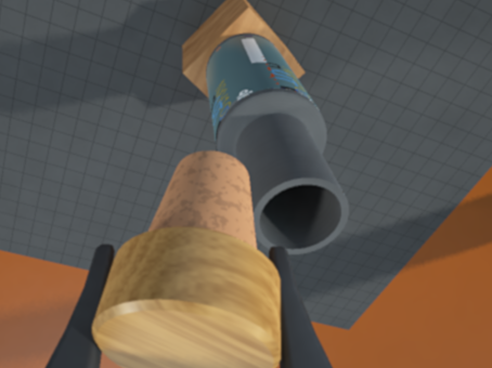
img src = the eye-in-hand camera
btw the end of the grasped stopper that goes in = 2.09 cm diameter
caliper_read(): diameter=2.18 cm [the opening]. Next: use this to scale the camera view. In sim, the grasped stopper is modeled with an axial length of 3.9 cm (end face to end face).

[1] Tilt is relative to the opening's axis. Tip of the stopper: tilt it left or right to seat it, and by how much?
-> Left by 13°
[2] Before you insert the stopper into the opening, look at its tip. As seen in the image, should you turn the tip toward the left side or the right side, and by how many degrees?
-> The left side, 13 degrees
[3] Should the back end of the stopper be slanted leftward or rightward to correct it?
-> It should be slanted rightward.
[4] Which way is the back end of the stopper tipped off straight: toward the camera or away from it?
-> The back end is tipped away from the camera.
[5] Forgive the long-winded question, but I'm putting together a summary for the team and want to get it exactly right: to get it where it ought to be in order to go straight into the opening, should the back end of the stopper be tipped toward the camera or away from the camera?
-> Toward
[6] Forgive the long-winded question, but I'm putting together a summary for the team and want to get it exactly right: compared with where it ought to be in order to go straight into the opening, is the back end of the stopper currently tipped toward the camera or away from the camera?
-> Away
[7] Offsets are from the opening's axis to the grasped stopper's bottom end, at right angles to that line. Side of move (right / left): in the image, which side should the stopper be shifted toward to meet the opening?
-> Right
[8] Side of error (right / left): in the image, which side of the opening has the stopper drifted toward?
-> Left
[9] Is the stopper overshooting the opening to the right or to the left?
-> left
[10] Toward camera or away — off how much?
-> 25.6 mm toward the camera.
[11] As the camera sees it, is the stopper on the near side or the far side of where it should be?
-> the near side
